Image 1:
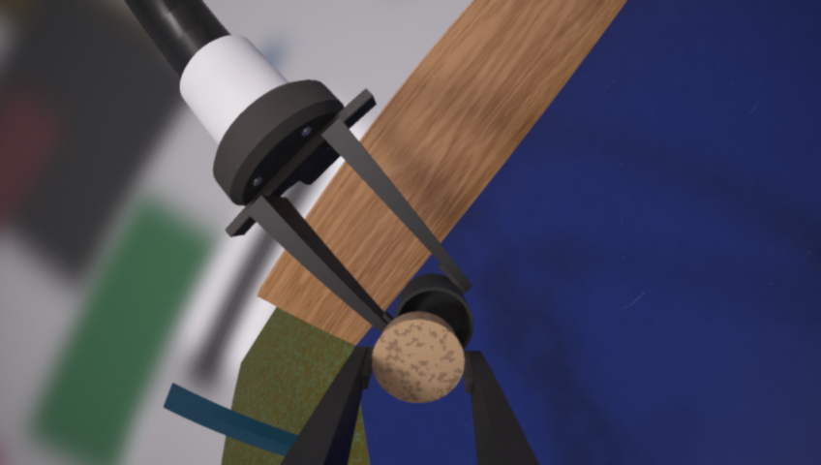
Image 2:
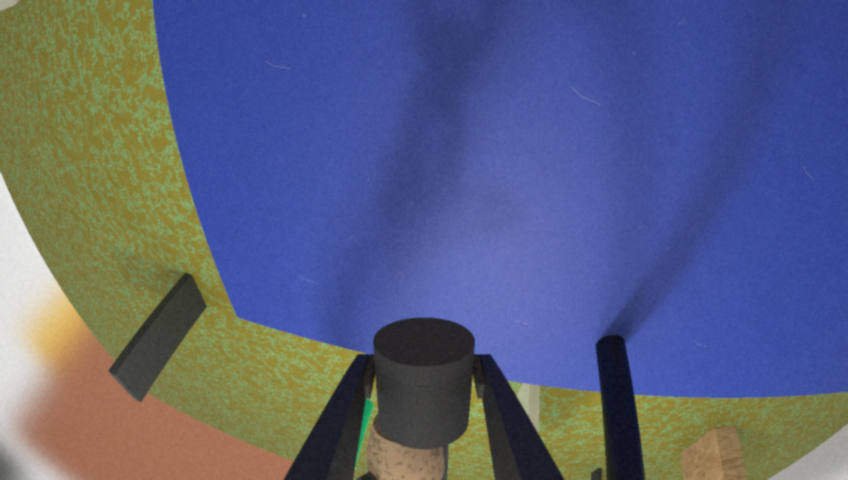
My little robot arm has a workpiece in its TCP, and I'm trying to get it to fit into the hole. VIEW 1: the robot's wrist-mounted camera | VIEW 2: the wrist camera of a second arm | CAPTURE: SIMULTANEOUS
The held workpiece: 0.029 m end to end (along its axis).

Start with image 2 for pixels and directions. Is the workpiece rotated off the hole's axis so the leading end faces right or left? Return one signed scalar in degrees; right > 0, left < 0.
0

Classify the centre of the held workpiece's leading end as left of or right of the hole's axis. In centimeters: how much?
left, 0.82 cm

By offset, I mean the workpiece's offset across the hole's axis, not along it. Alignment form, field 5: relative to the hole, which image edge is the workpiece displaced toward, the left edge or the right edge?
Left edge

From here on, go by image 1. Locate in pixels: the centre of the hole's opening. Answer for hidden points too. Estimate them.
[433, 326]

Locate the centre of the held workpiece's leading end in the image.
[419, 338]

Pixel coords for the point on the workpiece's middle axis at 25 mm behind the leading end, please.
[418, 359]

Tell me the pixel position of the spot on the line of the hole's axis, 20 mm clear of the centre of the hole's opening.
[434, 341]

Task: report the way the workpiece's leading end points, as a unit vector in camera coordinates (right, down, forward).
[0.04, -0.05, 1.00]

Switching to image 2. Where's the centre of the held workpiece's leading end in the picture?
[403, 422]

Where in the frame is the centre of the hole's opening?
[423, 418]

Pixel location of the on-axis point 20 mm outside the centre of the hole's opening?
[423, 450]

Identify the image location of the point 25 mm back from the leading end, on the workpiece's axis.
[405, 461]

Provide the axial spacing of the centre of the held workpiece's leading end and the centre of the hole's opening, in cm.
0.19 cm

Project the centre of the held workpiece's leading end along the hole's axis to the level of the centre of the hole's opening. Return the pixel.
[403, 418]

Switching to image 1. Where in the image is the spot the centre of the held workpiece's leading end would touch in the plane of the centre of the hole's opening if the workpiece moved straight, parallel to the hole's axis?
[419, 336]

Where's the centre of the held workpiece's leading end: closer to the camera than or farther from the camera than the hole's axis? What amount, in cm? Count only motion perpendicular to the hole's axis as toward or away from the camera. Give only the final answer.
farther, 0.50 cm

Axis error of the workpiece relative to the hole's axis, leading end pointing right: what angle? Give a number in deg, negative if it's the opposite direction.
0

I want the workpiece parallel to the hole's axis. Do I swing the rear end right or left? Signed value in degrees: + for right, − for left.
0
